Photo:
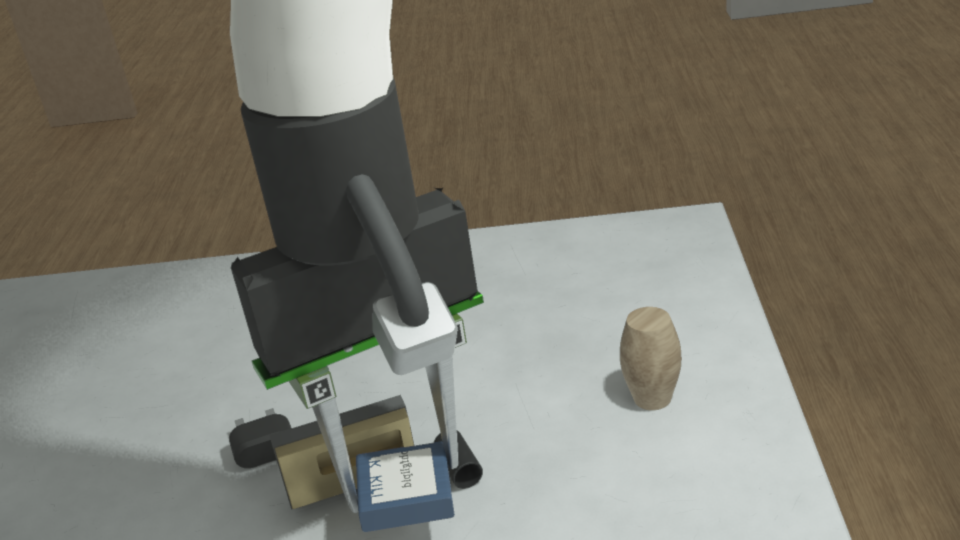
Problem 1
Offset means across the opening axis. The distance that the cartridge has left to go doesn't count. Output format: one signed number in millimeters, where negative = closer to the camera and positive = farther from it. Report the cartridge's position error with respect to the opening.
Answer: -7.4
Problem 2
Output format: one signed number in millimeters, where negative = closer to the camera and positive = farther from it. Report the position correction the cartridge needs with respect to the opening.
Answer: 7.4
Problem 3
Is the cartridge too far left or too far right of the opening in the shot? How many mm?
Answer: Right, 21.8 mm
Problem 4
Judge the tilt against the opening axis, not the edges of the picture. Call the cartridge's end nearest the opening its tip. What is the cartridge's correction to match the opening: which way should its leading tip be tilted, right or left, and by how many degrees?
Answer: Left, 11.4 degrees
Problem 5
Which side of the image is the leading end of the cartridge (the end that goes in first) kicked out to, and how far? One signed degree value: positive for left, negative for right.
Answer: -11.4°
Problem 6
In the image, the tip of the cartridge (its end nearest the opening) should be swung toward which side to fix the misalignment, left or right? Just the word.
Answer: left
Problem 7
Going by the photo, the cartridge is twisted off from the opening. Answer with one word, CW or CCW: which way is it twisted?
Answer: CW
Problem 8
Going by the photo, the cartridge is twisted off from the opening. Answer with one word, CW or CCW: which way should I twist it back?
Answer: CCW
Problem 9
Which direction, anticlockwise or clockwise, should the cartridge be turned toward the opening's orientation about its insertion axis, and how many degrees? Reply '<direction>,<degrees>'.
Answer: anticlockwise,1.7
